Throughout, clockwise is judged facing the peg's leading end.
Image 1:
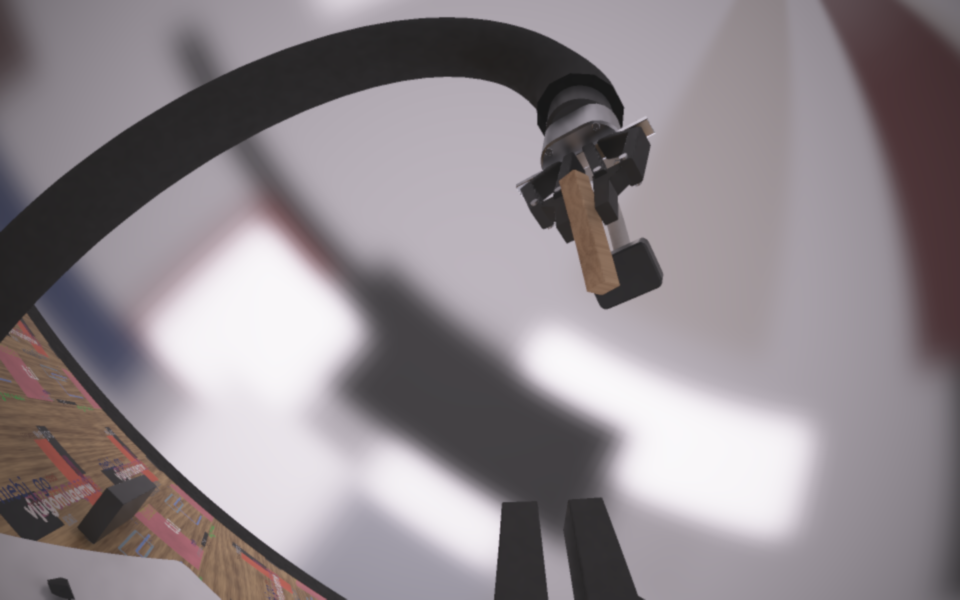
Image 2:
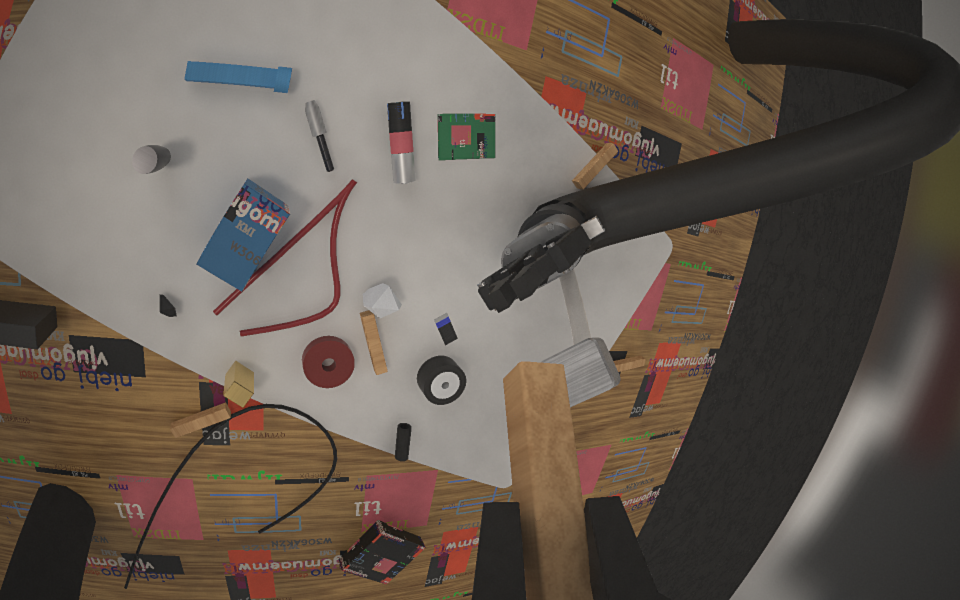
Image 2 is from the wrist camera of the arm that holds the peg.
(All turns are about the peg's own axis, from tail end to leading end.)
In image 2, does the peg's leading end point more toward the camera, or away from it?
away
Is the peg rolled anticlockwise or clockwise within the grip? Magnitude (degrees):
20.1 deg anticlockwise
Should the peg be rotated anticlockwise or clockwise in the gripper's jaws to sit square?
clockwise
